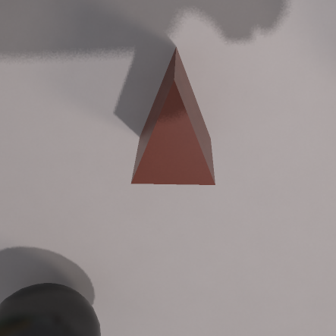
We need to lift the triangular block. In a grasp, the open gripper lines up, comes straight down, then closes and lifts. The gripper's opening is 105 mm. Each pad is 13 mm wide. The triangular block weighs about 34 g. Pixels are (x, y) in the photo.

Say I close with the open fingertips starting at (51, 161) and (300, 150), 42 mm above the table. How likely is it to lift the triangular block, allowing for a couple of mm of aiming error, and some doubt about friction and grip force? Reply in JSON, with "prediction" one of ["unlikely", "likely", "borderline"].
{"prediction": "borderline"}
